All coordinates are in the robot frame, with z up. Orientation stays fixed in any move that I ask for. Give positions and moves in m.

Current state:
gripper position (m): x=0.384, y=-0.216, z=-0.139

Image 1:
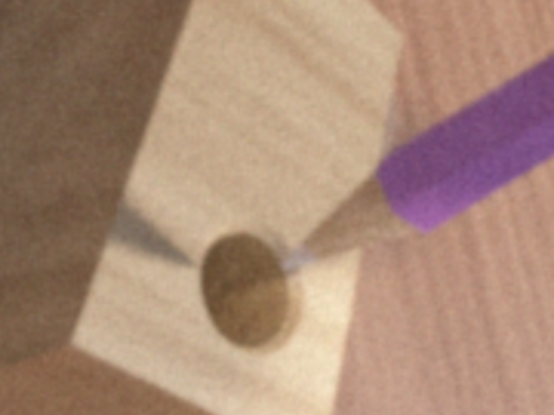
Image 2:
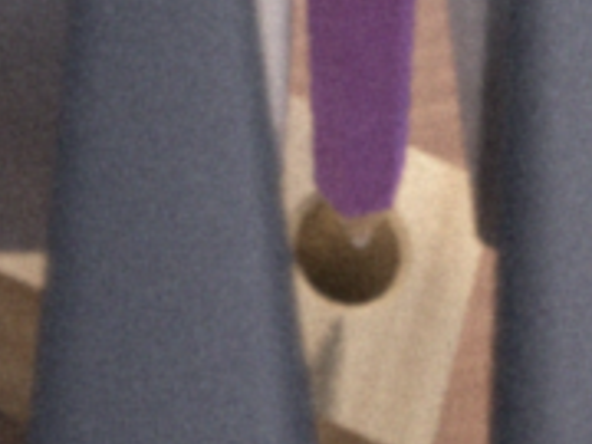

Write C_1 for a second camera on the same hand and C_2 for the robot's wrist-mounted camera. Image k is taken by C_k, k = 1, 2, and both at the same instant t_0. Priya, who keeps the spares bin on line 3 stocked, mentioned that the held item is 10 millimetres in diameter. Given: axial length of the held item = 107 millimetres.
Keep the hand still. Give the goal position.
x=0.384, y=-0.216, z=-0.139
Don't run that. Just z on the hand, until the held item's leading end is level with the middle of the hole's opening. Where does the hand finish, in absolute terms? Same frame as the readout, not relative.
x=0.384, y=-0.216, z=-0.145
